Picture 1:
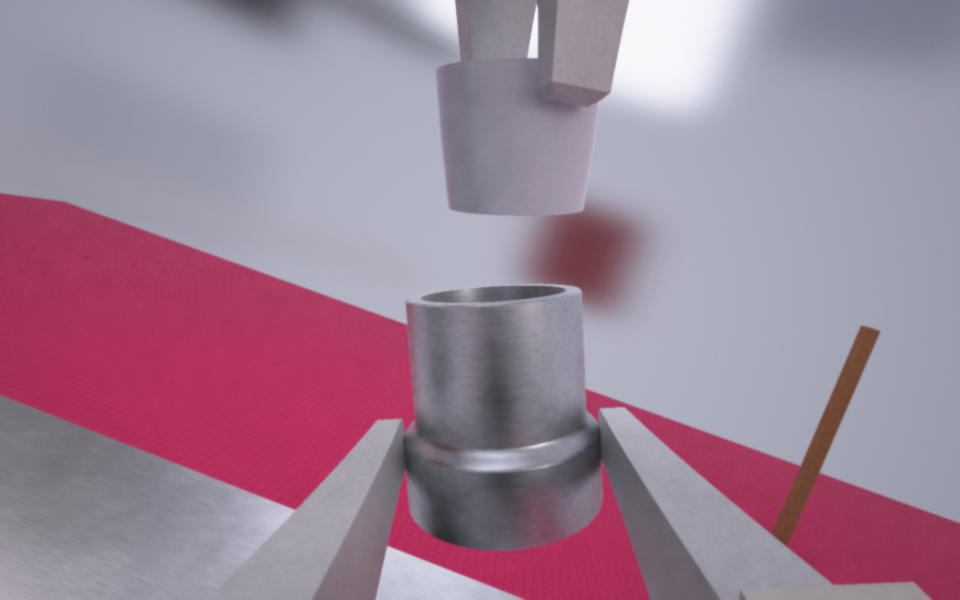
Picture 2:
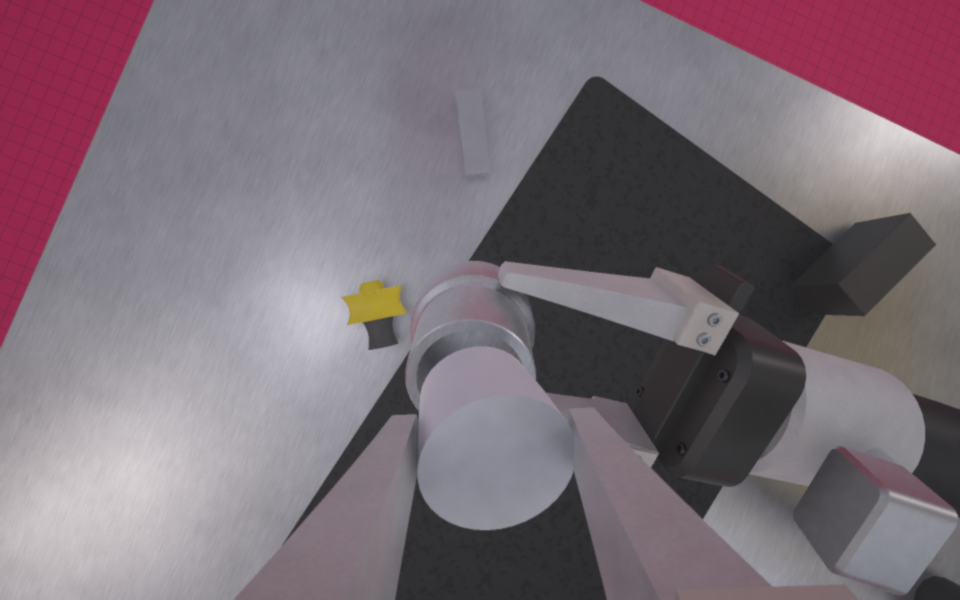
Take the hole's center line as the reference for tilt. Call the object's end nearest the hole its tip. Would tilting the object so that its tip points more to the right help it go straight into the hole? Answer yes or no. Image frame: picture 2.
yes

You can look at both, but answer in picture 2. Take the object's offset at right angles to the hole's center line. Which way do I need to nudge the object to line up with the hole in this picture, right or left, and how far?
Left, 2 mm

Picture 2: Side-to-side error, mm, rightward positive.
2 mm

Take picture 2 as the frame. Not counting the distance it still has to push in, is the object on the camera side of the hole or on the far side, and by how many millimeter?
On the camera side, 6 mm.

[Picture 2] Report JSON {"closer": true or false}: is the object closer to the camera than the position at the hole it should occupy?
{"closer": true}
